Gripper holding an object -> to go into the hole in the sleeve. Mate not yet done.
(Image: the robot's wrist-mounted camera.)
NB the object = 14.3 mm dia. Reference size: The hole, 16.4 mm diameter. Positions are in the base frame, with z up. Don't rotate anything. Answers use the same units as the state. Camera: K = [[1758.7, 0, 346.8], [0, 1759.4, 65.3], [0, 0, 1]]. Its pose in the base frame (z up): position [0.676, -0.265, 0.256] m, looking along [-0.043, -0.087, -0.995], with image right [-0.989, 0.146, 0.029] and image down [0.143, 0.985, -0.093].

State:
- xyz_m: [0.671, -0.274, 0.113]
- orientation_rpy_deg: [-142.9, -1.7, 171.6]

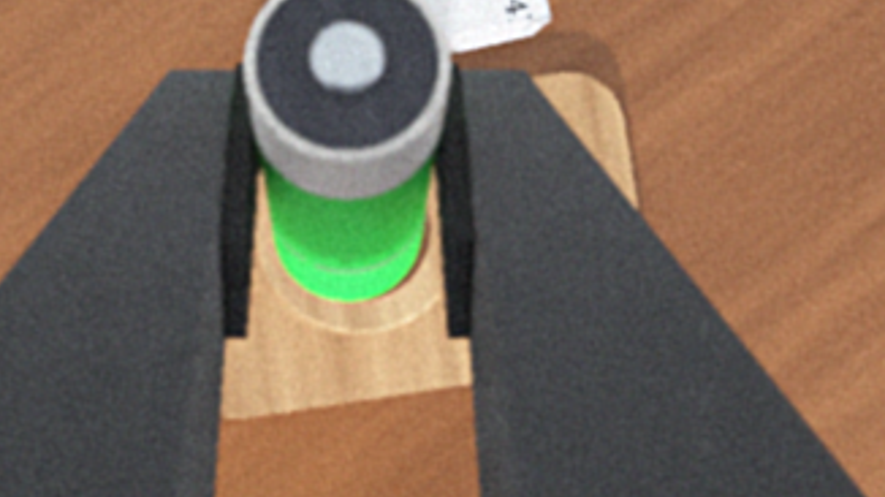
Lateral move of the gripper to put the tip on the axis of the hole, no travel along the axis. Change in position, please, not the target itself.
[-0.002, 0.000, 0.000]
